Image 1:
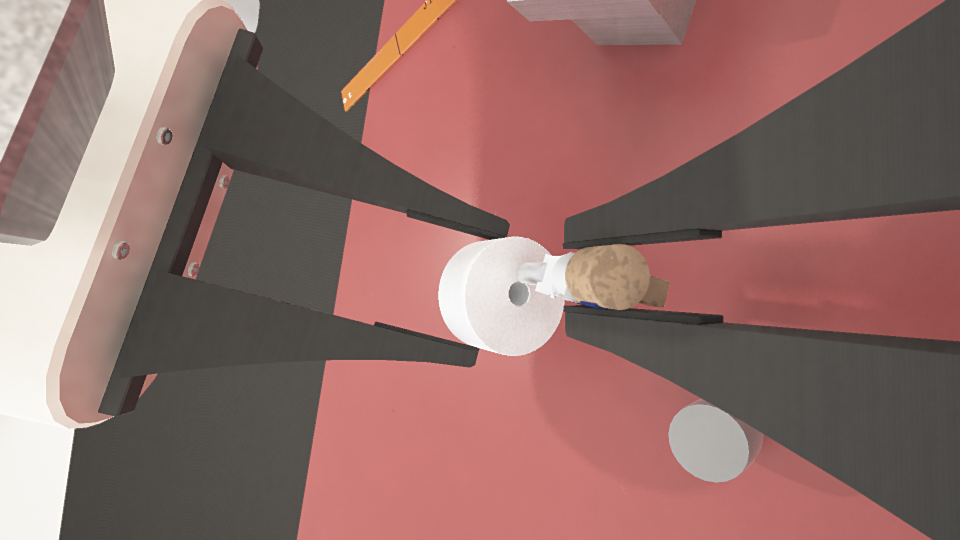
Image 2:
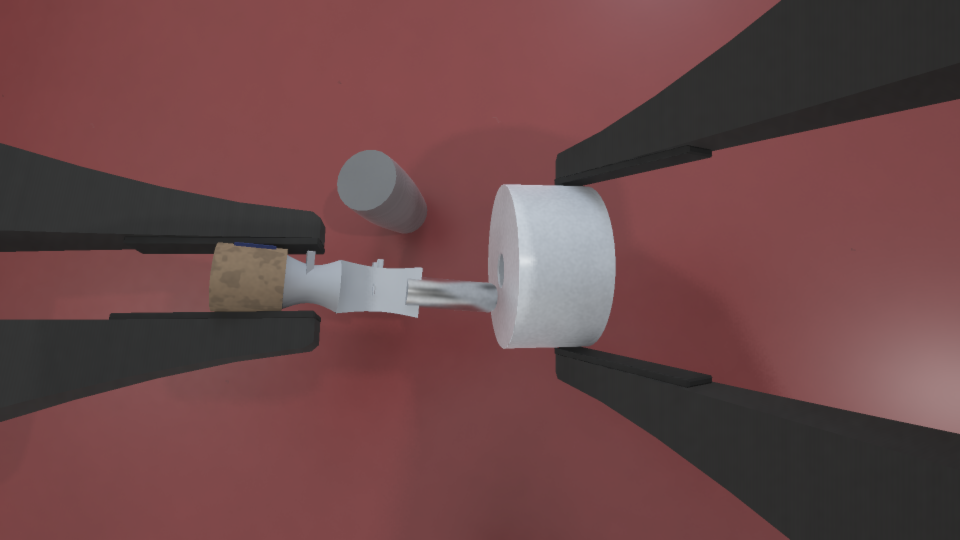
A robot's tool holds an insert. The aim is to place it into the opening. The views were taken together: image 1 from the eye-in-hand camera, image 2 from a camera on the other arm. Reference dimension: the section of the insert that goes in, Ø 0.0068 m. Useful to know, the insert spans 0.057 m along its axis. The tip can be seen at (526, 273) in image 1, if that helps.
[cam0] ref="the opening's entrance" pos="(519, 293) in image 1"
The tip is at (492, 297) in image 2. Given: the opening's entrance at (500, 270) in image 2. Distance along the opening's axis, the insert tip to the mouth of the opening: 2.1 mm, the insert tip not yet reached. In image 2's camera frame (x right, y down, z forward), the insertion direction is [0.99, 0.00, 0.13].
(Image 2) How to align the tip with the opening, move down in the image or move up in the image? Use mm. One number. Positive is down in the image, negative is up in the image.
-6.4
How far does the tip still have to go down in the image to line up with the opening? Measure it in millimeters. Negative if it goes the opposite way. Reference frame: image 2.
-6.4
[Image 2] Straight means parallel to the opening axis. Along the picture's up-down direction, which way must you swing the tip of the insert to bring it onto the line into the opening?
Upward
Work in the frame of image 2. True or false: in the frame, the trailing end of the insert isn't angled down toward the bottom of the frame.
True
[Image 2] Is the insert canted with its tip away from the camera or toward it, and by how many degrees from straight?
Tip away from the camera, 14°
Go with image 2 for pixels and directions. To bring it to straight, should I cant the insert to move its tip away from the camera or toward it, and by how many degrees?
Tip toward the camera, 14°
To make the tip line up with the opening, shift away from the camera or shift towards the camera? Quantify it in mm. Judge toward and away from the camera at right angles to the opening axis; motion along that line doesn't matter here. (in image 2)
away, 0.5 mm
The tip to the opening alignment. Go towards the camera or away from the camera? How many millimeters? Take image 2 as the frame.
away, 0.5 mm
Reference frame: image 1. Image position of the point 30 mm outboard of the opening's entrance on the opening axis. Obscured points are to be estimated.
(583, 296)
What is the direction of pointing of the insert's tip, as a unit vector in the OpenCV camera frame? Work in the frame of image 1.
[-0.22, 0.00, 0.98]
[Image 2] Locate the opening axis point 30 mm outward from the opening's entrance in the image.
(368, 270)
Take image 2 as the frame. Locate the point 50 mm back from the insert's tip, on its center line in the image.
(253, 279)
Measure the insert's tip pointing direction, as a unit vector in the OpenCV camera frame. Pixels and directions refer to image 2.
[0.92, 0.09, 0.37]
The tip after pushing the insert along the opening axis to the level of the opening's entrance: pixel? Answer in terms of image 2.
(501, 297)
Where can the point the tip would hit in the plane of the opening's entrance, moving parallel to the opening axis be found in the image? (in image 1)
(522, 273)
